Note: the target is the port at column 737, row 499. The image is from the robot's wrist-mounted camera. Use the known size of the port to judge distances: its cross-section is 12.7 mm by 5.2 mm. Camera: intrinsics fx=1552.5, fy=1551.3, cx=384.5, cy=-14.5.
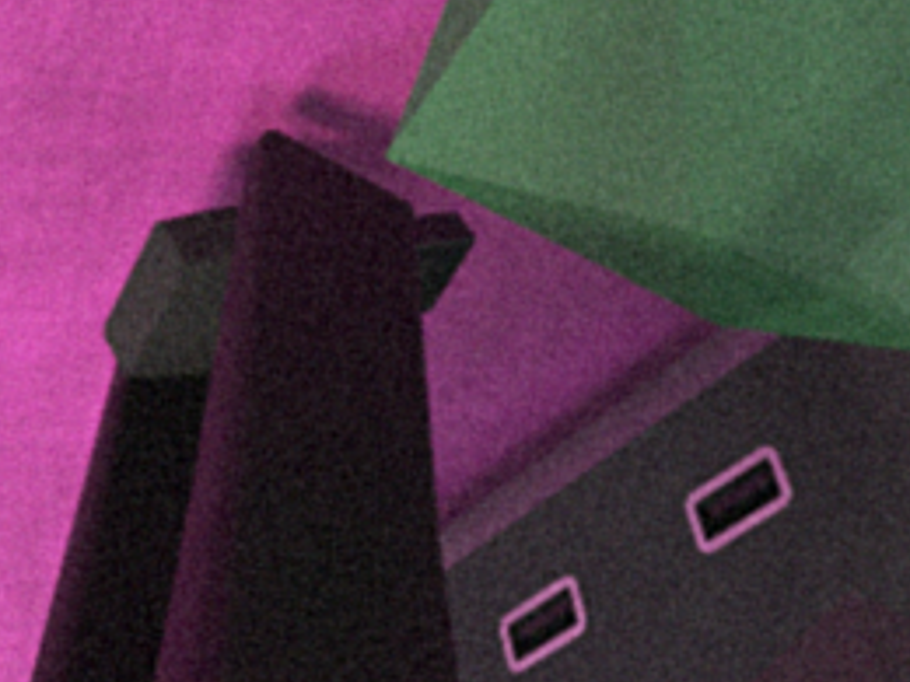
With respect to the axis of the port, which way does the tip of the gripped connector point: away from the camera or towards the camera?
Away

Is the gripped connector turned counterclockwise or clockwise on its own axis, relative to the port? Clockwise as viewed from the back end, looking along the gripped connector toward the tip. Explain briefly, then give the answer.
Across its tip, its midline runs from (433, 247) to (454, 277)
Matched to the port, that would run from (435, 245) to (453, 279)
So it's rolled about 11° counterclockwise
Final answer: Counterclockwise

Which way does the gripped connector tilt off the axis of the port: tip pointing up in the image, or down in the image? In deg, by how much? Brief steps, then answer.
Tip at (444, 262)
30 mm back along its center line: (221, 289)
If it were straight, that would be at (219, 193)
The difference has a component of 92.7 px down in the image
At about 10.19 px/mm, that's 92.7 / 10.19 = 9.1 mm
Its back end leans asin(9.1 / 30) = 18° that way, so its tip points up in the image
Final answer: 18° up

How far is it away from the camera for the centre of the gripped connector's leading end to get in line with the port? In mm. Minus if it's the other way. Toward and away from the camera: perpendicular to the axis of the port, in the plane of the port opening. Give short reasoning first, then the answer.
Tip at (444, 262), port at (737, 499)
Gap along the axis ≈ 42.8 mm
Pushed straight in, it lands at (700, 340)
Its miss has a component of 68.1 px away from the camera
Scale that way ≈ 6.38 px/mm
Offset = 68.1 / 6.38 = 10.7 mm
Final answer: -10.7
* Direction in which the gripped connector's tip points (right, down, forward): [0.76, 0.03, 0.65]
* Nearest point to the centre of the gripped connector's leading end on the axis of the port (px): (466, 438)
